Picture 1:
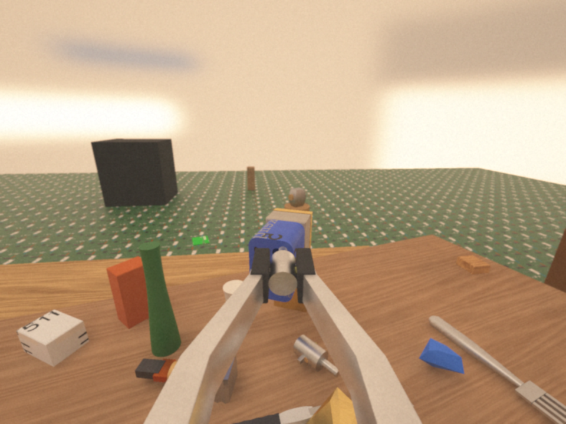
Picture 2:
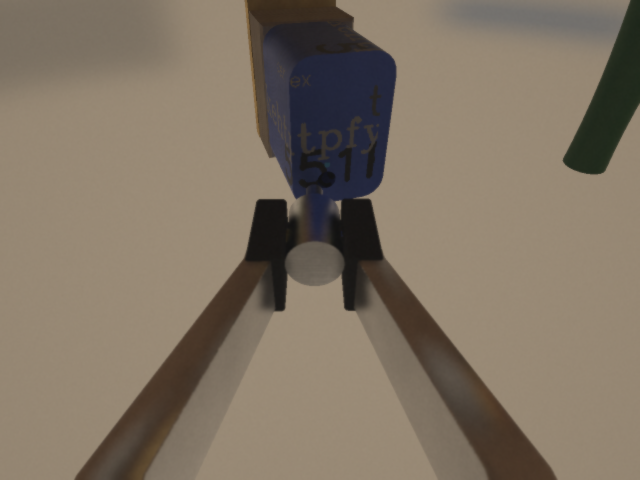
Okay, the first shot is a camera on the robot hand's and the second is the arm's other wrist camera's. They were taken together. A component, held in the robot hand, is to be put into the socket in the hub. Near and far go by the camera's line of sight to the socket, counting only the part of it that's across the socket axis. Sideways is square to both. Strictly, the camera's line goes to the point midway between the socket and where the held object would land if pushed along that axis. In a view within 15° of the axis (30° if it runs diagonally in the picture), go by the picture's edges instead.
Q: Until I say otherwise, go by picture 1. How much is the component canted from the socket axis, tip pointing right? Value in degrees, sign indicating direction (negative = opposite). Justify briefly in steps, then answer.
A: Tip at [282, 249]
30 mm back along its center line: [282, 274]
If it were straight, that would be at [268, 271]
The difference has a component of 13.4 px right
At about 1.67 px/mm, that's 13.4 / 1.67 = 8.0 mm
Its rear end leans asin(8.0 / 30) = 15° that way, so its tip points left
Answer: -15
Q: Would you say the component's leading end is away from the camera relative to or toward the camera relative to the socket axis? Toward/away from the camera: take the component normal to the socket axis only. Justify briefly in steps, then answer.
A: Picture 1: tip at [282, 249], socket at [276, 252]
Picture 2: tip at [314, 191], socket at [326, 179]
Let g be the gap along the axis, d the offset away from picture 1's camera, and s the offset to the right in picture 1
s ≈ 2.6 mm
In picture 1 it looks -4.0 mm out along the axis: 0.54 g + 0.84 d - 0.01 s = -4.0
In picture 2 it looks 1.1 mm out along the axis: 0.6 g - 0.44 d - 0.67 s = 1.1
Solving: g = 0.9 mm, d = -5.3 mm
Answer: Toward
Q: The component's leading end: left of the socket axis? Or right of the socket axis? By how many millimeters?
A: 2.6 mm right
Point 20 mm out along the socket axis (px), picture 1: [267, 266]
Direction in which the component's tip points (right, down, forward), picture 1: [0.00, -0.36, 0.93]
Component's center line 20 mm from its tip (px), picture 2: [314, 224]
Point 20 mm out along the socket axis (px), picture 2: [346, 212]
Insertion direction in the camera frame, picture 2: [-0.30, -0.62, 0.72]
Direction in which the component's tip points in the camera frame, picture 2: [-0.02, -0.62, 0.79]
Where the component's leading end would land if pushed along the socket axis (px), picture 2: [313, 189]
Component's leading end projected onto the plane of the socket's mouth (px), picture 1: [283, 249]
